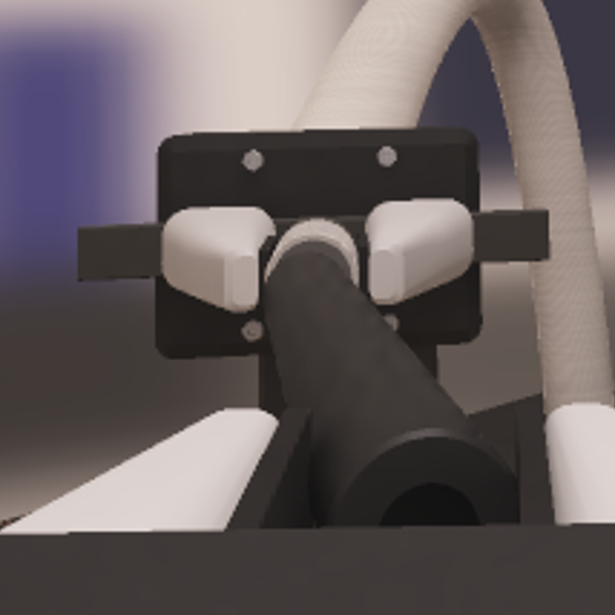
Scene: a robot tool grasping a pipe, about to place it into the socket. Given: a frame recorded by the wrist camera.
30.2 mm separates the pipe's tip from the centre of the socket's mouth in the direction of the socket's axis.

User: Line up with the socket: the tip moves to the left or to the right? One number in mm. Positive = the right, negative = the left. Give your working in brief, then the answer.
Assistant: Tip at [306, 296], socket at [312, 279]
Gap along the axis ≈ 30.2 mm
Pushed straight in, it lands at [312, 270]
Its miss has a component of 0.4 px to the left
Scale that way ≈ 5.36 px/mm
Offset = 0.4 / 5.36 = 0.1 mm
Final answer: 0.1
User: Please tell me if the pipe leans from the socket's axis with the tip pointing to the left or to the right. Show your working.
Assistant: Tip at [306, 296]
50 mm back along its center line: [337, 357]
If it were straight, that would be at [292, 362]
The difference has a component of 44.8 px to the right
At about 8.42 px/mm, that's 44.8 / 8.42 = 5.3 mm
Its rear end leans asin(5.3 / 50) = 6° that way, so its tip points to the left
Final answer: Left
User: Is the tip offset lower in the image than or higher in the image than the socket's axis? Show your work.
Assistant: Tip at [306, 296], socket at [312, 279]
Gap along the axis ≈ 30.2 mm
Pushed straight in, it lands at [312, 270]
Its miss has a component of 8.9 px toward the top of the picture
Scale that way ≈ 5.4 px/mm
Offset = 8.9 / 5.4 = 1.6 mm
Final answer: Higher
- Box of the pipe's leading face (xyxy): [262, 252, 349, 341]
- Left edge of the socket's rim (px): [272, 280]
